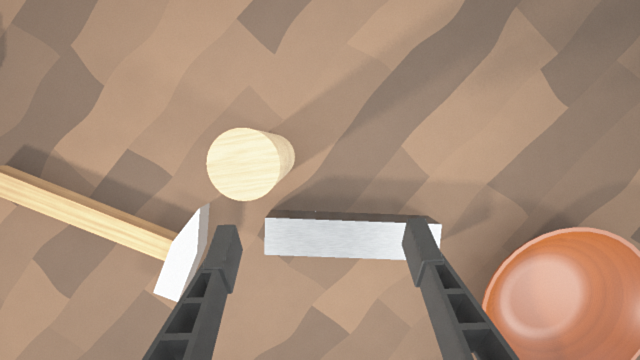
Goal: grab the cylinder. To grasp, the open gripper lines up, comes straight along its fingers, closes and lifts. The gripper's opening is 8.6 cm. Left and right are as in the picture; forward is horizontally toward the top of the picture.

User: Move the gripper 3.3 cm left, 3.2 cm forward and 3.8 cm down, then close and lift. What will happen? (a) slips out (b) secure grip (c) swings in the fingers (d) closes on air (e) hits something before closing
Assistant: b

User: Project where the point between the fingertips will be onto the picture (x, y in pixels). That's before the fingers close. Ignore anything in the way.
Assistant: [270, 168]
